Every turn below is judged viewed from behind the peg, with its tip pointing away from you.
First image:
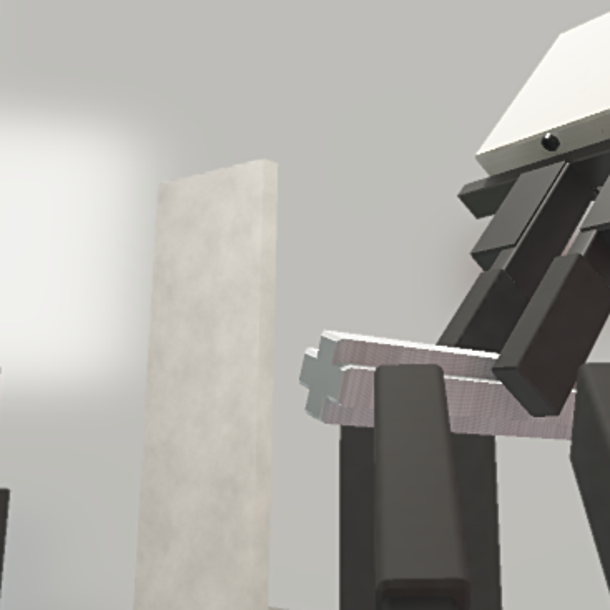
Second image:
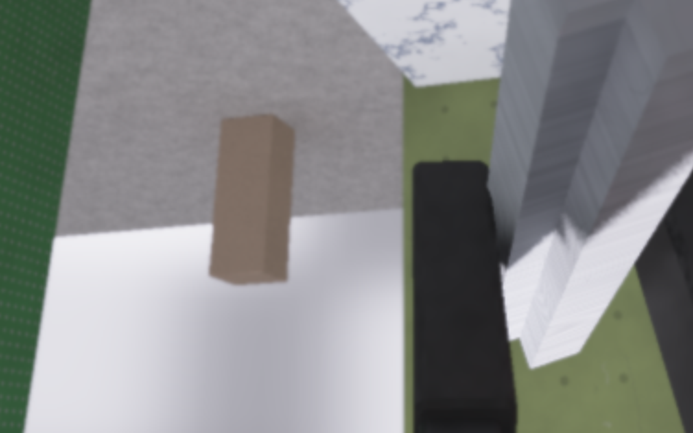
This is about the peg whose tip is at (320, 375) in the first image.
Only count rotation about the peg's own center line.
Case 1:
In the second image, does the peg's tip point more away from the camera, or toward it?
away
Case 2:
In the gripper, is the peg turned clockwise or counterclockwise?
counterclockwise
